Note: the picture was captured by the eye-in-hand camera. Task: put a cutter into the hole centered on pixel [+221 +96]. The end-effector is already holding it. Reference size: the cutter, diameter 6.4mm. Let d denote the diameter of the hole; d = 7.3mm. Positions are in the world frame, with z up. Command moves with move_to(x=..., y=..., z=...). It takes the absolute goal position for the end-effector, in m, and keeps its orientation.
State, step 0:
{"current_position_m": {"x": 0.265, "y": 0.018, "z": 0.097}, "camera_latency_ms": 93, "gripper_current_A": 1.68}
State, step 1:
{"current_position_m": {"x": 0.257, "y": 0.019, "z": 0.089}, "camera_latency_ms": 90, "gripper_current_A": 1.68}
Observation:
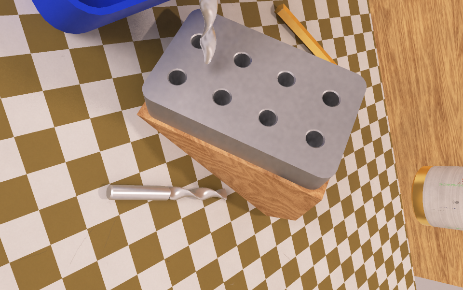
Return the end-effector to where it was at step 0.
move_to(x=0.265, y=0.018, z=0.097)
